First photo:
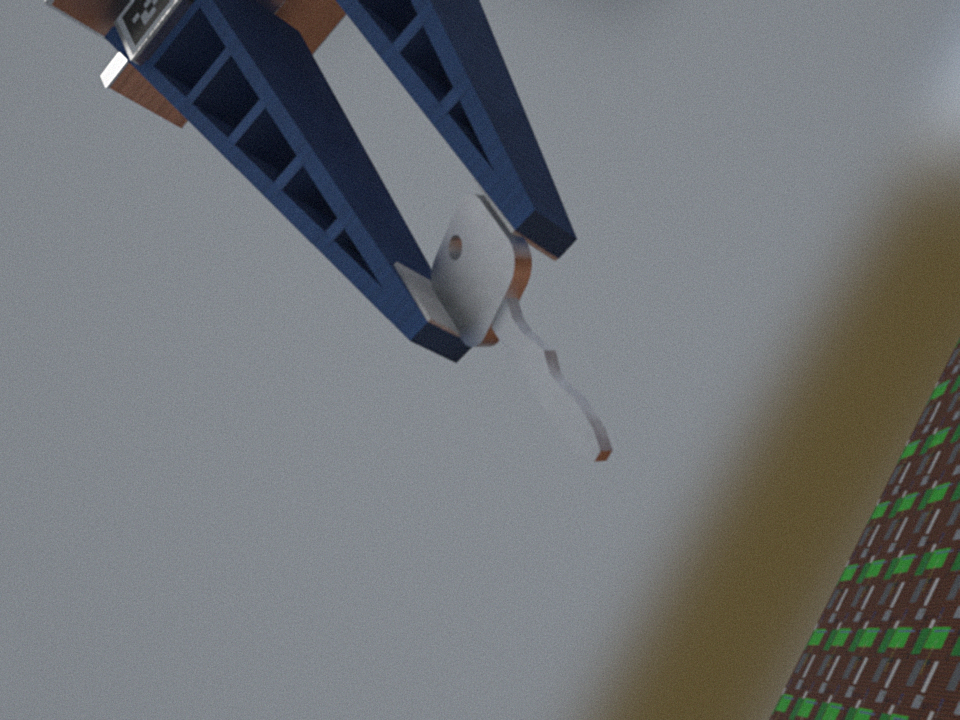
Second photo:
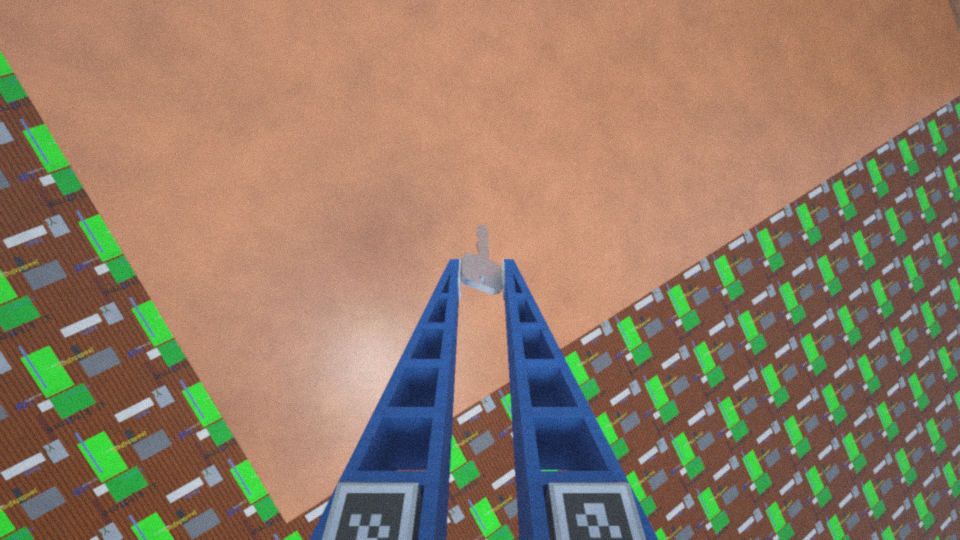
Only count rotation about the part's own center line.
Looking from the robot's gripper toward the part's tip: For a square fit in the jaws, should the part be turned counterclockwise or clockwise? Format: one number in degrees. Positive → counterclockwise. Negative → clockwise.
24
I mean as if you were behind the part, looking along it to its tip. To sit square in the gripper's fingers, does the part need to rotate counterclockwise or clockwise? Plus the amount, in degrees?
counterclockwise, 24°
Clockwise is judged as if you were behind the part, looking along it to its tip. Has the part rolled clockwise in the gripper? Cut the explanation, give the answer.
yes
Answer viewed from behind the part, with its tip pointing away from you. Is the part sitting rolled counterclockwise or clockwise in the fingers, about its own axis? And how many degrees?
clockwise, 24°
